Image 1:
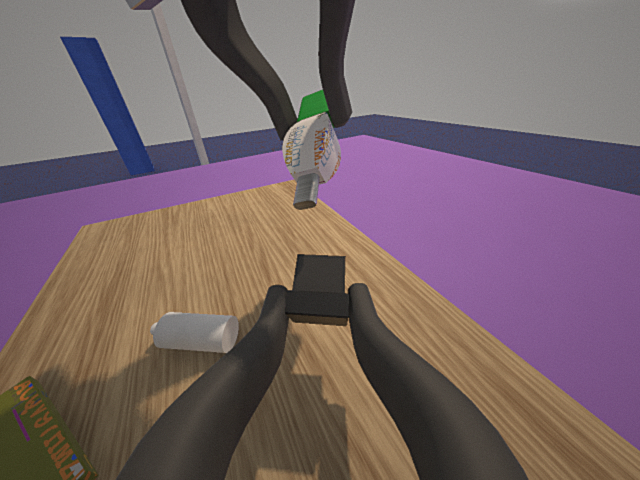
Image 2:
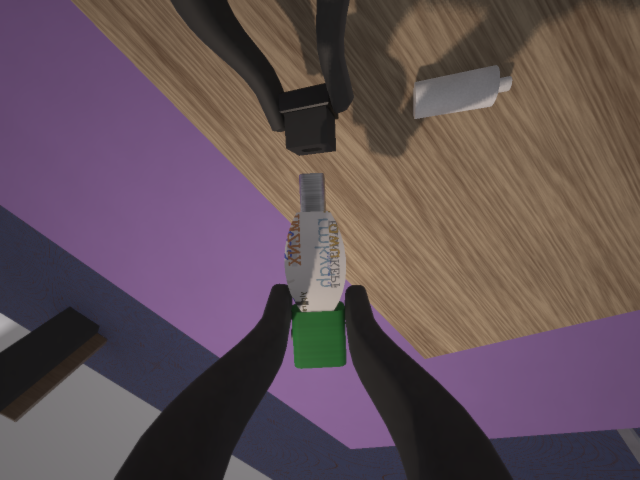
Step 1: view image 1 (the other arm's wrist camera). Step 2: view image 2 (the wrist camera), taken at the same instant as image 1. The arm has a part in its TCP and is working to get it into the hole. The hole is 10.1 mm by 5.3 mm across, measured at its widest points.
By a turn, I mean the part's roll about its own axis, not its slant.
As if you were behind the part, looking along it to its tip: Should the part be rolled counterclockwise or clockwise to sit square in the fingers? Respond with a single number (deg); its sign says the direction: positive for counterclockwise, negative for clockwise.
0
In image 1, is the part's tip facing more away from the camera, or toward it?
Toward
